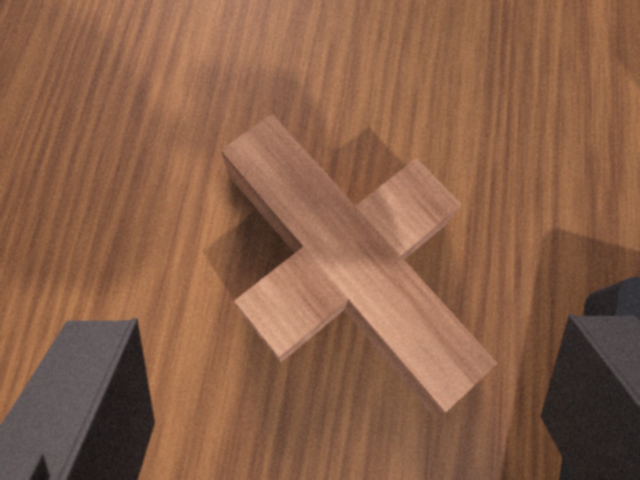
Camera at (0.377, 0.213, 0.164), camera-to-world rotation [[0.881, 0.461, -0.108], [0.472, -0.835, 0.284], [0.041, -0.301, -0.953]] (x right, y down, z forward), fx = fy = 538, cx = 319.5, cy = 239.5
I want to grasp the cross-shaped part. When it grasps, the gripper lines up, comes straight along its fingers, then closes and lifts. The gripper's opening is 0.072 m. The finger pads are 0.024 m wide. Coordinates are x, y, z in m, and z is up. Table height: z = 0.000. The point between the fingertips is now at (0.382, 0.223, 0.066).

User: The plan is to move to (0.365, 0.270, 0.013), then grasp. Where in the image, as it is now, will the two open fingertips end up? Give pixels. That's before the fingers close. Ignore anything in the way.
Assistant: (235, 214) and (475, 214)

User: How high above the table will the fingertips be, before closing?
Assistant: 0.013 m

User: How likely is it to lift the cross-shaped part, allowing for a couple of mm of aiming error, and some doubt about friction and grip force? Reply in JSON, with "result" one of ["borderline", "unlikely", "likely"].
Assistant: {"result": "unlikely"}
